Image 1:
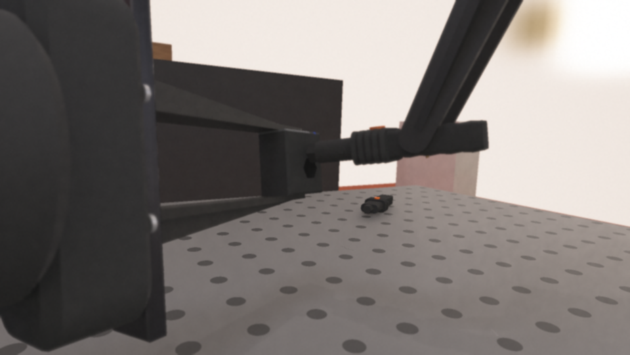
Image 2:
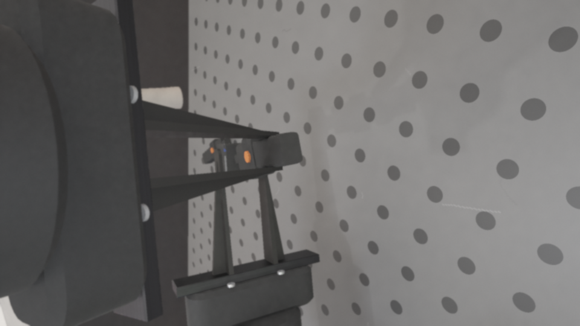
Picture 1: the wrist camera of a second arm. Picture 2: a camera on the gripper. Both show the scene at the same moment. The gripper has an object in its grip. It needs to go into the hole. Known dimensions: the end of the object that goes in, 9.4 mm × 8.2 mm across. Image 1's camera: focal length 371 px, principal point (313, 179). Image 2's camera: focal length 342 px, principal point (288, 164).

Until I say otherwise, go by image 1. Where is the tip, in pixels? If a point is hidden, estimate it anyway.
(311, 152)
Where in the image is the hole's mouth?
(310, 168)
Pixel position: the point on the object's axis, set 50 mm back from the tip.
(428, 140)
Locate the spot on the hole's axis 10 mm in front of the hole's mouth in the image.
(329, 166)
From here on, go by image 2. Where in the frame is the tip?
(240, 158)
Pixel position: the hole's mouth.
(249, 156)
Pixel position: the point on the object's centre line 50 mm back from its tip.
(273, 151)
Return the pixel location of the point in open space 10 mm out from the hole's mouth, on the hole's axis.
(255, 157)
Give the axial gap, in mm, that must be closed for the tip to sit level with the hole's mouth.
1.5 mm
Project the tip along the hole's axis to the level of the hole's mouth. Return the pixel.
(240, 158)
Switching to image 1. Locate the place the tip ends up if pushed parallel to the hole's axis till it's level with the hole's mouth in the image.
(308, 153)
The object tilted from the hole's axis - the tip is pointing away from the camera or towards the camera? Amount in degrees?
Towards, 5°
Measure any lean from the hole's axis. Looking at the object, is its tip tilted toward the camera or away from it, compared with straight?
toward
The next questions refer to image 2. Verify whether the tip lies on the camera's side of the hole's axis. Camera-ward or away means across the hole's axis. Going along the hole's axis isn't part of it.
Yes
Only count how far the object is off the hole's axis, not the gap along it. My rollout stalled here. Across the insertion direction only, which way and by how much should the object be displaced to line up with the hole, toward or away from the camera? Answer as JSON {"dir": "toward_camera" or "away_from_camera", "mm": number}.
{"dir": "away_from_camera", "mm": 6.4}
